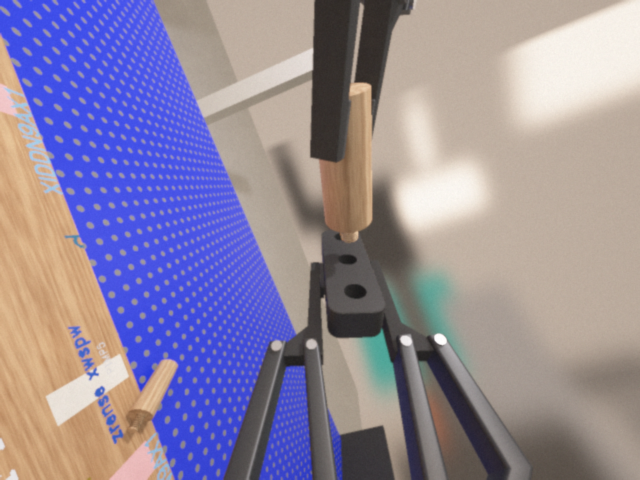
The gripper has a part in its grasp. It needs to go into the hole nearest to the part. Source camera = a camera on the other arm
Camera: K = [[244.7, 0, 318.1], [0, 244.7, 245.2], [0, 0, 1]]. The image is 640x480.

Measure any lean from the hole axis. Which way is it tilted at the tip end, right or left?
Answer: right
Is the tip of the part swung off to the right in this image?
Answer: Yes.
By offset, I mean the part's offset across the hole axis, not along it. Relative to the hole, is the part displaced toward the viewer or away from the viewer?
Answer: Away from the viewer
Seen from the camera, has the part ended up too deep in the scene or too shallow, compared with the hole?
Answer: Too deep
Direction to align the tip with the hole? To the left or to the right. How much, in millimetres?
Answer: left, 0.4 mm
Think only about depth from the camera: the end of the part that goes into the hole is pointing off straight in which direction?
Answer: Away from the camera
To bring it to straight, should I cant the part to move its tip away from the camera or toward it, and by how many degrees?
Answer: Tip toward the camera, 13°
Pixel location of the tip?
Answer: (349, 237)
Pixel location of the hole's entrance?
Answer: (347, 259)
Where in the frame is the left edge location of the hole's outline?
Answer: (338, 258)
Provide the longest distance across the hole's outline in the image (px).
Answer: 19 px
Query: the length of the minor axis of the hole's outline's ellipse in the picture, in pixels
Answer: 10 px
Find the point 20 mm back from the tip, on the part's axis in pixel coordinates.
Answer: (347, 208)
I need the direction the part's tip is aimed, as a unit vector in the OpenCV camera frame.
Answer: [0.13, 0.73, 0.68]
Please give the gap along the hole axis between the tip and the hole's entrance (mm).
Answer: 10.6 mm
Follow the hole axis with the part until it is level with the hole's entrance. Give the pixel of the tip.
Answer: (348, 253)
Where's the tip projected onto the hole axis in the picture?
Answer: (348, 243)
